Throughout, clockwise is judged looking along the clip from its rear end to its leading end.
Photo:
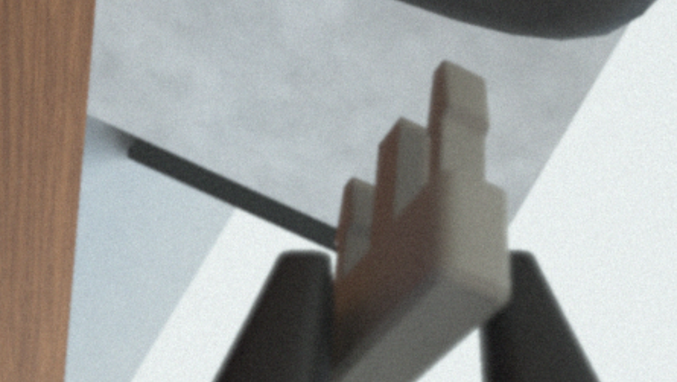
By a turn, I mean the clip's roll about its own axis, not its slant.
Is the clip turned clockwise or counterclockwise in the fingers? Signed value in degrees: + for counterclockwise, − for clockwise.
-30
